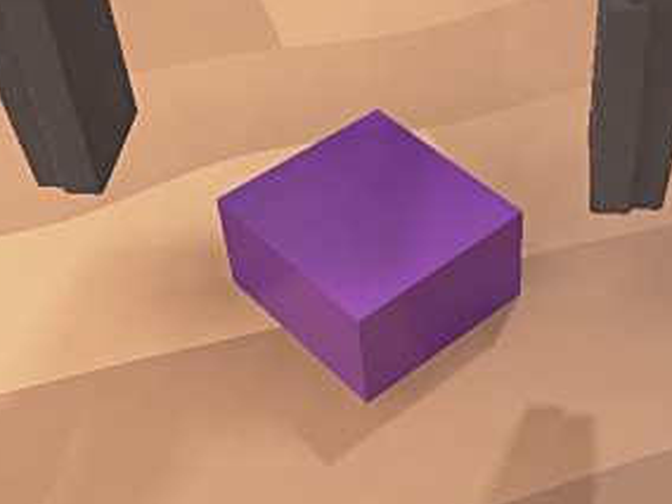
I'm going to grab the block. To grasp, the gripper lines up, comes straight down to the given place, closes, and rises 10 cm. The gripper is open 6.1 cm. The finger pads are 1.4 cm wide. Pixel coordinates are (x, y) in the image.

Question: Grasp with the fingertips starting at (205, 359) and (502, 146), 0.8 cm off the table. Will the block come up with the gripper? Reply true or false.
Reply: true
